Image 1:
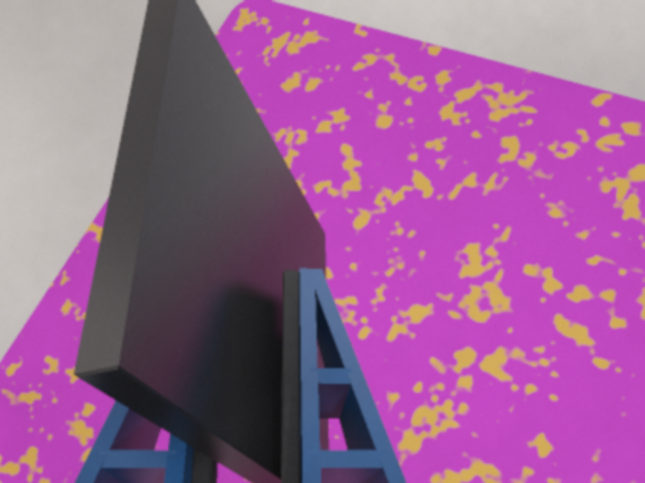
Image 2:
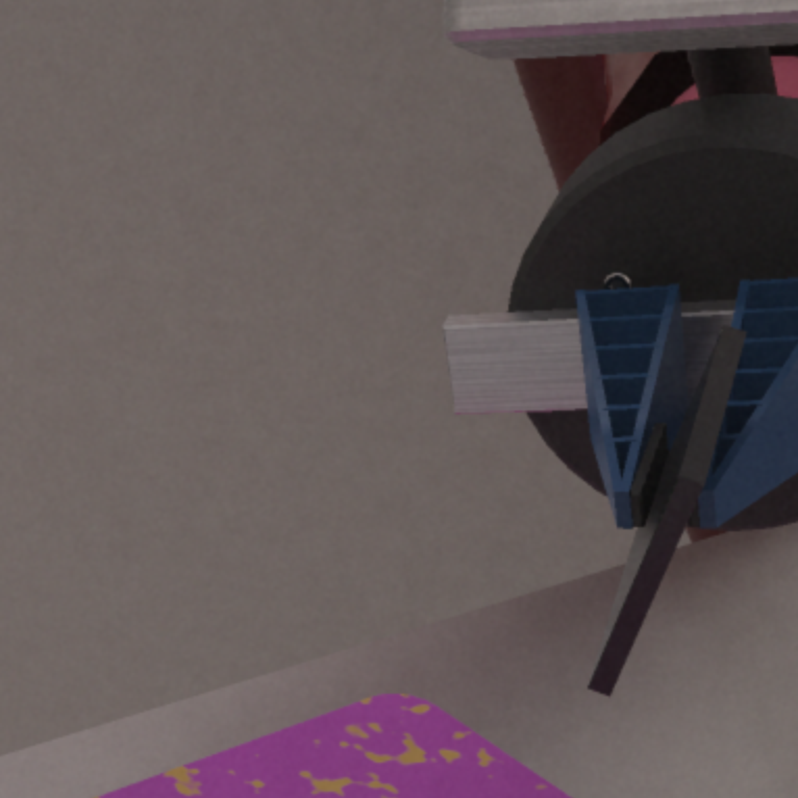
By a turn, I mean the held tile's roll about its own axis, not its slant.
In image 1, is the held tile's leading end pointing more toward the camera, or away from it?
Away
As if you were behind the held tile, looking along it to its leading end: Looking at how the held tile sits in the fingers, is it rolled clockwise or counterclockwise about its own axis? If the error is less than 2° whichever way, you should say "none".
Counterclockwise
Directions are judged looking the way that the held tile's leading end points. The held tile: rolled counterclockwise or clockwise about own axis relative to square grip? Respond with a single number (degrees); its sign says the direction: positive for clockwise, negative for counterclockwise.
-24
